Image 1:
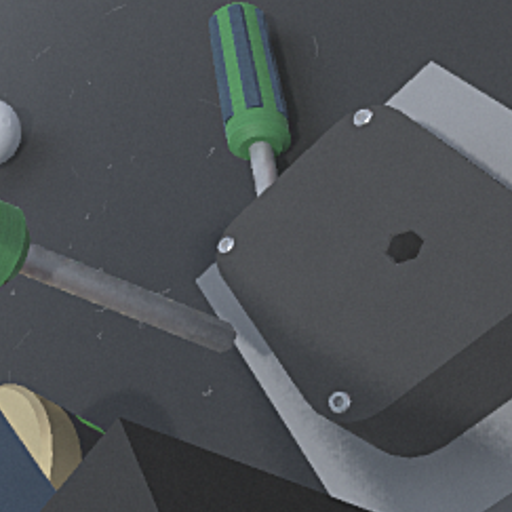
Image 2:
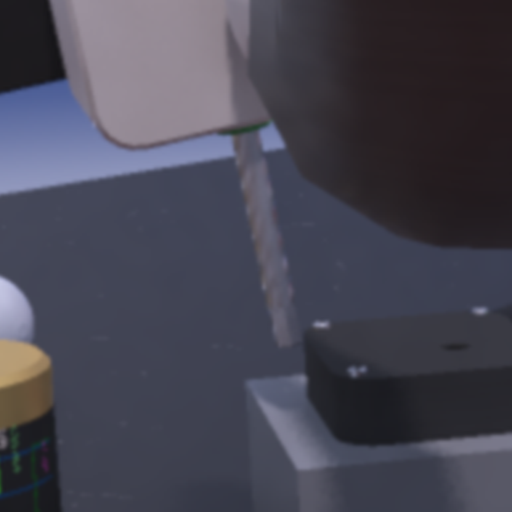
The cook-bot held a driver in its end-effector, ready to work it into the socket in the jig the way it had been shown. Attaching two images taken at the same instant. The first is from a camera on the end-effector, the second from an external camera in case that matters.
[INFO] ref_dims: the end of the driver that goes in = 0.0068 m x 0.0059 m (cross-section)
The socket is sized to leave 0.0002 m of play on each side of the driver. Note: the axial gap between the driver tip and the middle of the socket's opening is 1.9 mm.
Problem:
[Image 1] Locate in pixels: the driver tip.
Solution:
[226, 338]
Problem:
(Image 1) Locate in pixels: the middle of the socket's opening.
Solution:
[403, 245]
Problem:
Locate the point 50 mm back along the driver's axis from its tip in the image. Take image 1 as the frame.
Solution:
[27, 258]
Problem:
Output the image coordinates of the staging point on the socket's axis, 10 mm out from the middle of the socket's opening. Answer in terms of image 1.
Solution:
[366, 221]
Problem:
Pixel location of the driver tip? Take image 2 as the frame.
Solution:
[289, 344]
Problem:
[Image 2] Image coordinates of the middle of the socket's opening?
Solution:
[455, 346]
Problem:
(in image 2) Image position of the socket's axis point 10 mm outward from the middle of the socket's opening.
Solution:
[454, 305]
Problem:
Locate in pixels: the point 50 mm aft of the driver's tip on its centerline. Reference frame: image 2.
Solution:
[247, 142]
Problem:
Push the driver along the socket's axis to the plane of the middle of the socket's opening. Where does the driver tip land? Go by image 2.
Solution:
[290, 351]
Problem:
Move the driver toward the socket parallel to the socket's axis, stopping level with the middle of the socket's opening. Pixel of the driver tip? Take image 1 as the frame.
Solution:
[233, 342]
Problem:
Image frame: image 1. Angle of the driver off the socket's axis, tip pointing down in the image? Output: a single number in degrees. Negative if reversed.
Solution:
-8
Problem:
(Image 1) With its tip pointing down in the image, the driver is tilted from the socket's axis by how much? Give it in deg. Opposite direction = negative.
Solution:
-8
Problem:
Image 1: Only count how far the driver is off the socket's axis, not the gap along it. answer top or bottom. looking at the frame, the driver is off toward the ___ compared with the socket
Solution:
bottom
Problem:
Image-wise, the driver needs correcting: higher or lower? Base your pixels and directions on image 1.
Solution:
Higher
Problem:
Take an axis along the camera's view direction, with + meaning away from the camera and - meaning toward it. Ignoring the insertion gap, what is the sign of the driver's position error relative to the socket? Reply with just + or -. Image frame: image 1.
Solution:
+
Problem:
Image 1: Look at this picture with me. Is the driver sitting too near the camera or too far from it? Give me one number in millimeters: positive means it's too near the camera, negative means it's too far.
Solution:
-19.3 mm
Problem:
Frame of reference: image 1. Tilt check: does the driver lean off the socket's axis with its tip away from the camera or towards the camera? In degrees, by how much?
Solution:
towards, 2 deg
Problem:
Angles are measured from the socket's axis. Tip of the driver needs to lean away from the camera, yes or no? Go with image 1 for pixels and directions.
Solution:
Yes
